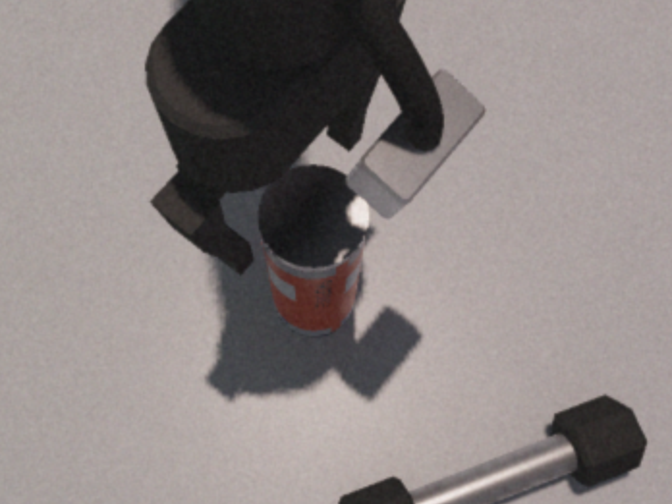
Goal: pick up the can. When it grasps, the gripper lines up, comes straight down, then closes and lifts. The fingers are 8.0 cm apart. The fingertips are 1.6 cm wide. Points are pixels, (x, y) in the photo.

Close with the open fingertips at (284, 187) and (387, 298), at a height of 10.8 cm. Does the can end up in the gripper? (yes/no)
yes
